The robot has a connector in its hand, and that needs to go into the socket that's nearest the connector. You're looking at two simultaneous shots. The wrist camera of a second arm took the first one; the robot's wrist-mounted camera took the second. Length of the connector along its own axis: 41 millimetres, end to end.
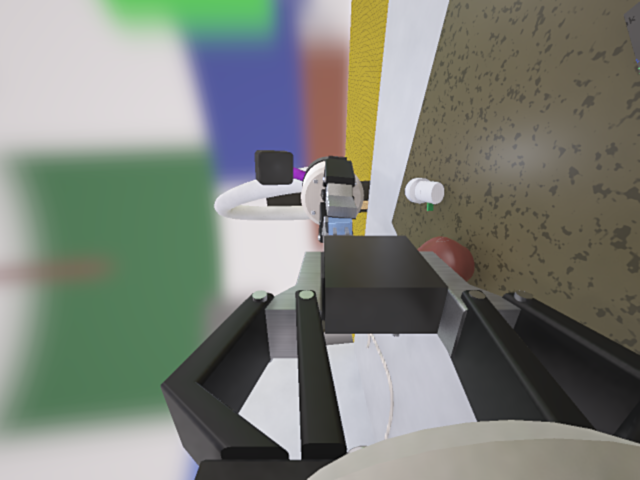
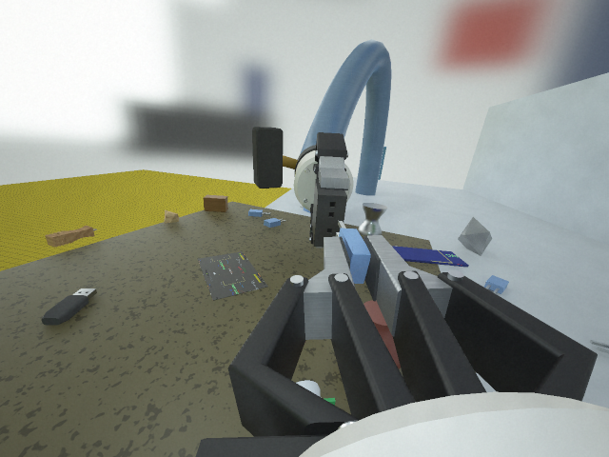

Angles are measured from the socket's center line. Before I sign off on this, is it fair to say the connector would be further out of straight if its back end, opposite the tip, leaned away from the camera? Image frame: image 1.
Yes
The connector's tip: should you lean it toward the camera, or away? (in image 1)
away
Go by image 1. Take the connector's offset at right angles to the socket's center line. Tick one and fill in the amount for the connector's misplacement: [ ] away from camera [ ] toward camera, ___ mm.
Away from camera, 1 mm
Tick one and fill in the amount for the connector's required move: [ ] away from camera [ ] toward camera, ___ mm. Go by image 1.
Toward camera, 1 mm
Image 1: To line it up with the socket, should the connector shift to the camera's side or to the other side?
the camera's side
